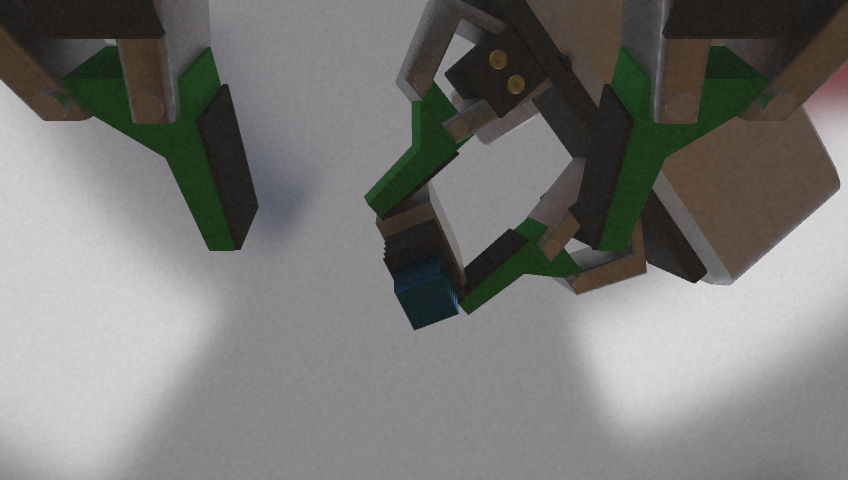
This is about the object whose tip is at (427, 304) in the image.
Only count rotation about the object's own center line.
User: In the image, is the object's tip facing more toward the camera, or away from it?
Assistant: Toward
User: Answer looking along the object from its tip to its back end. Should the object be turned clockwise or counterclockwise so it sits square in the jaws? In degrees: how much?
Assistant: 16° counterclockwise
